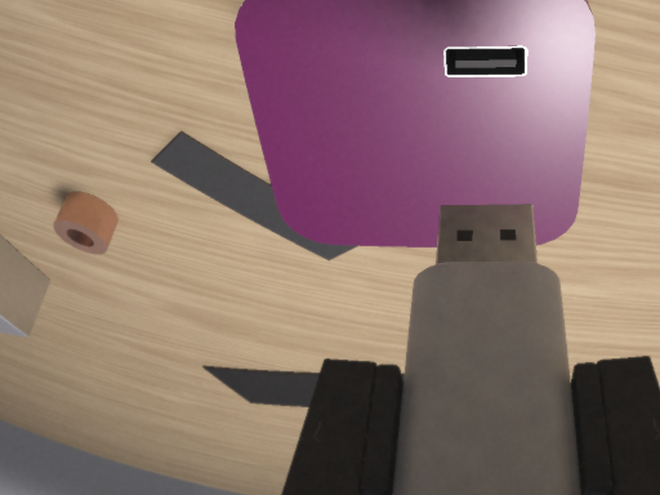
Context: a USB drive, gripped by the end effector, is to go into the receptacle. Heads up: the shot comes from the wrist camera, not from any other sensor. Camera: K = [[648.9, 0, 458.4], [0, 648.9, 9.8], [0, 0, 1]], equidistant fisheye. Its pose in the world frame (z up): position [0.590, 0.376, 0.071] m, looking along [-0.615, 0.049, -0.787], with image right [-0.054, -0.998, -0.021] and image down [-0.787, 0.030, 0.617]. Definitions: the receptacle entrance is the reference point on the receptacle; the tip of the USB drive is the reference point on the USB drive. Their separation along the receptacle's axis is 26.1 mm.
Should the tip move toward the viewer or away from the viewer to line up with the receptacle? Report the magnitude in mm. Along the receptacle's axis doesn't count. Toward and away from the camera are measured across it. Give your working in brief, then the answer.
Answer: Tip at [486, 215], receptacle at [485, 61]
Gap along the axis ≈ 26.1 mm
Pushed straight in, it lands at [485, 101]
Its miss has a component of 39.7 px away from the viewer
Scale that way ≈ 5.18 px/mm
Offset = 39.7 / 5.18 = 7.7 mm
Answer: 7.7 mm toward
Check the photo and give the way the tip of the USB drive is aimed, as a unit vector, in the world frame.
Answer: [-0.19, 0.00, -0.98]
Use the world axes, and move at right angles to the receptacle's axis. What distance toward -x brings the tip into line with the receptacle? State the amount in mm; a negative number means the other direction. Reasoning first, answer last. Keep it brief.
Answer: Move to the right ≈ 0.2 mm, along [-0.02, -1.00, 0.00]
Move away from the viewer ≈ -7.7 mm, along [-0.98, 0.02, 0.19]
x: 0.2 × -0.02 + -7.7 × -0.98 = 7.5 mm
Answer: -7.5
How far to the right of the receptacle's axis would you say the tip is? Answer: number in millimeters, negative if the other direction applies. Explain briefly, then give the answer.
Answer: Tip at [486, 215], receptacle at [485, 61]
Gap along the axis ≈ 26.1 mm
Pushed straight in, it lands at [485, 101]
Its miss has a component of 1.1 px to the left
Scale that way ≈ 6.24 px/mm
Offset = 1.1 / 6.24 = 0.2 mm
Answer: -0.2
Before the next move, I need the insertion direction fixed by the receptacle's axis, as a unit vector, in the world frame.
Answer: [-0.19, 0.00, -0.98]
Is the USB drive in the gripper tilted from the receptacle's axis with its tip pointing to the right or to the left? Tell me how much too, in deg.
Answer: 0°
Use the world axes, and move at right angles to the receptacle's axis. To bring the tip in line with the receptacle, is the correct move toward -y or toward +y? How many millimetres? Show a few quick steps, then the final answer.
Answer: Move to the right ≈ 0.2 mm, along [-0.02, -1.00, 0.00]
Move away from the viewer ≈ -7.7 mm, along [-0.98, 0.02, 0.19]
y: 0.2 × -1.0 + -7.7 × 0.02 = -0.4 mm
Answer: 0.4 mm -y
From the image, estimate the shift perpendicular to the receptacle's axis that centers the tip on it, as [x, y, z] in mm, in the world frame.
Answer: [7.5, -0.3, -1.4]
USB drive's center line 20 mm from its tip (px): [486, 341]
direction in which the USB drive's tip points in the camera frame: [0.03, -0.46, 0.89]
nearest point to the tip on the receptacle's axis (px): [487, 172]
